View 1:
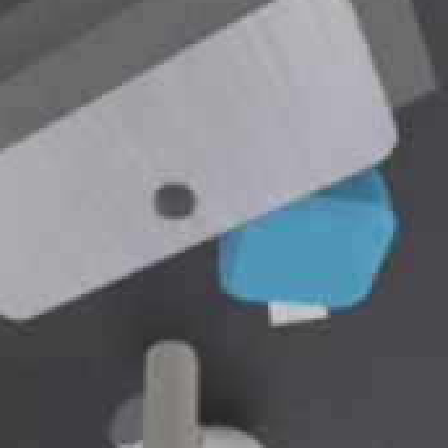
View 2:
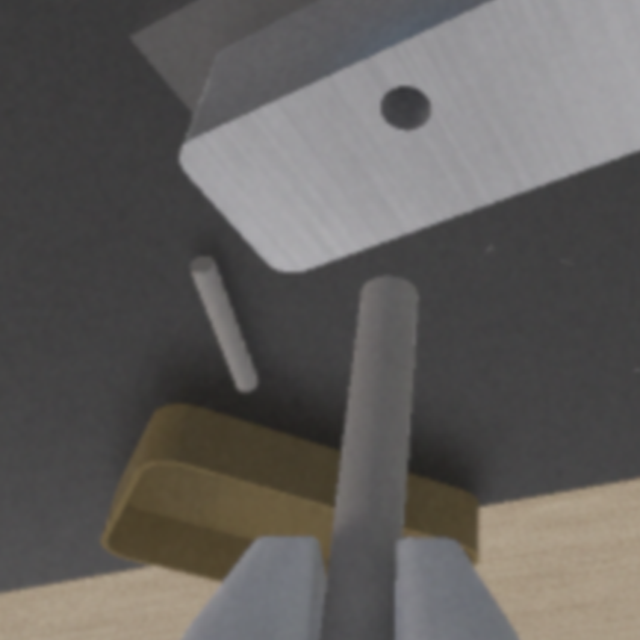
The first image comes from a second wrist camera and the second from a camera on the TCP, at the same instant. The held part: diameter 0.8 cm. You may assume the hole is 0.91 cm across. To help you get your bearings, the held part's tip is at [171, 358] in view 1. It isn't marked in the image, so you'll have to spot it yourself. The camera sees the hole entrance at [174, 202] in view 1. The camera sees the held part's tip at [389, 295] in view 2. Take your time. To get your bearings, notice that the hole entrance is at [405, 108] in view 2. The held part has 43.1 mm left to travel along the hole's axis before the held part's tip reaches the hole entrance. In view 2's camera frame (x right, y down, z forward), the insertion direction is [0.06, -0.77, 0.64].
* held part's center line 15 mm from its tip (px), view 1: [170, 431]
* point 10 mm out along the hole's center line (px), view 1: [174, 234]
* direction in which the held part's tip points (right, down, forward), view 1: [-0.03, -0.75, 0.66]
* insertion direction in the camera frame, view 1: [-0.03, -0.77, 0.64]
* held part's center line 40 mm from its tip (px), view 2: [364, 566]
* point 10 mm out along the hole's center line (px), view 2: [402, 144]
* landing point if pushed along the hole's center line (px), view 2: [407, 114]
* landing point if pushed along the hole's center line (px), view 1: [173, 197]
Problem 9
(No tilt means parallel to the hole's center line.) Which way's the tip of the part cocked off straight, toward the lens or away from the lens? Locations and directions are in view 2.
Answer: Toward
